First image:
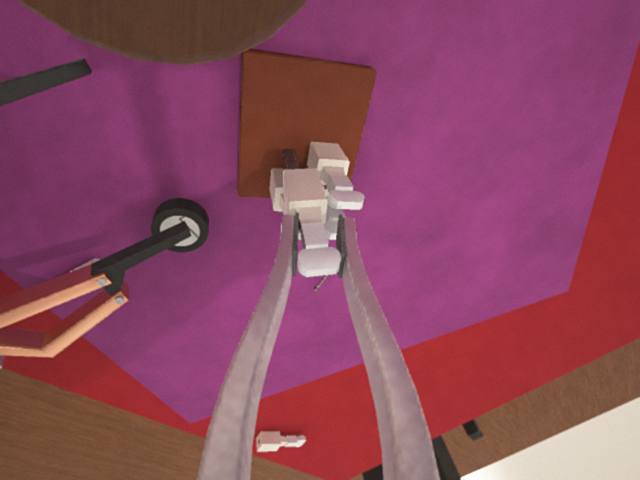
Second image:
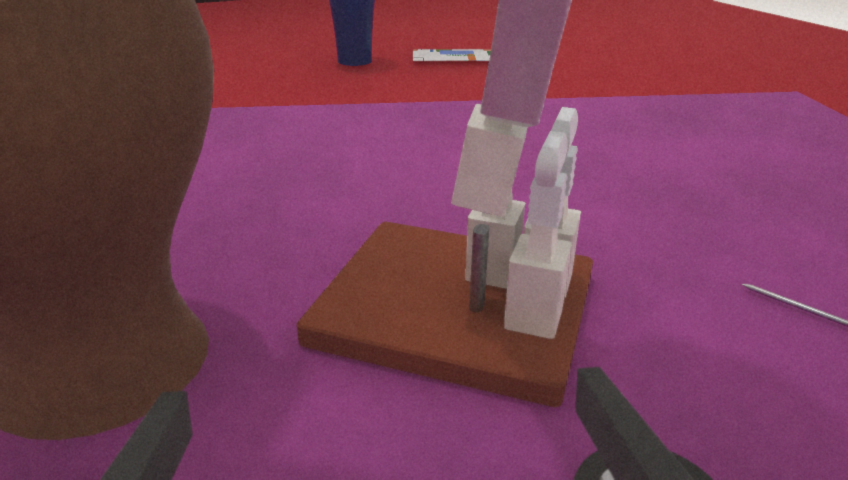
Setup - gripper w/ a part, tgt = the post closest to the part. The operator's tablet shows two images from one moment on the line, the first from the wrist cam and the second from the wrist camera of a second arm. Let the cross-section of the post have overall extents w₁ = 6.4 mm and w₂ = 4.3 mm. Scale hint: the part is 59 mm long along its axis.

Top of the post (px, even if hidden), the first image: (295, 173)
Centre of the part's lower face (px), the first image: (300, 181)
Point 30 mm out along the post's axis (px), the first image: (305, 203)
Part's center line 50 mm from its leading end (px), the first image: (317, 255)
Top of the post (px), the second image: (481, 229)
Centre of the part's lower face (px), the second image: (481, 197)
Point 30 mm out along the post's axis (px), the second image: (486, 133)
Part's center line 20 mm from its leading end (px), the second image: (496, 134)
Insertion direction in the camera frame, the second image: [-0.01, 0.86, 0.50]
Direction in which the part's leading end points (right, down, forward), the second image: [-0.16, 0.83, 0.54]
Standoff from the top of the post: 9.8 mm
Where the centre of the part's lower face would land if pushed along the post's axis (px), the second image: (479, 226)
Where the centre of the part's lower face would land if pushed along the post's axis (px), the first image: (297, 172)
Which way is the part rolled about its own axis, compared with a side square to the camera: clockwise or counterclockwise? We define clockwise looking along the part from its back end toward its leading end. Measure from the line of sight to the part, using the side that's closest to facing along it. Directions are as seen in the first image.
Clockwise
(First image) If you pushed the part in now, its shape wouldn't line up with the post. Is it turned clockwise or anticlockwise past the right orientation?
It's turned anticlockwise past it.
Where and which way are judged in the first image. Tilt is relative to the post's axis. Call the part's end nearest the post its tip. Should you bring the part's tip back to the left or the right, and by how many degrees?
The left, 4°
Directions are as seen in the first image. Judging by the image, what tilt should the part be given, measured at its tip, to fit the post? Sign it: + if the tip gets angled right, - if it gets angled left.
-4°
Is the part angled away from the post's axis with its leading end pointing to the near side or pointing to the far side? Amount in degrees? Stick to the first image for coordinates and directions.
Near side, 8 degrees
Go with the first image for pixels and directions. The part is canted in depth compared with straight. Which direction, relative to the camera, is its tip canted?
Toward the camera
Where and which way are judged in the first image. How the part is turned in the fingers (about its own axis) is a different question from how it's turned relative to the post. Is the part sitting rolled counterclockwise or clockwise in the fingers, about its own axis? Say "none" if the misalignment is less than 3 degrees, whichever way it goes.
none
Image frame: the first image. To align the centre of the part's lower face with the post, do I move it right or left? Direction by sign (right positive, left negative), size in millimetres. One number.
-1.3
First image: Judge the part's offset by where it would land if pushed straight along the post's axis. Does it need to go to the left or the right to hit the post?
left
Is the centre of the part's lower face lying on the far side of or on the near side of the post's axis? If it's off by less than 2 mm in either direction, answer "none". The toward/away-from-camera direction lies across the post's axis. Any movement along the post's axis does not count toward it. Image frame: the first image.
none
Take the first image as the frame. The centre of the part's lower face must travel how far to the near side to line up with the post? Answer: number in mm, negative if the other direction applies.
-0.3
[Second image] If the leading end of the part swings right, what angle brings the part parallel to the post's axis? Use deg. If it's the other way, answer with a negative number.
9
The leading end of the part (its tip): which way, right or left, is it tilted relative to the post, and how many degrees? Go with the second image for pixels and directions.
Left, 9°
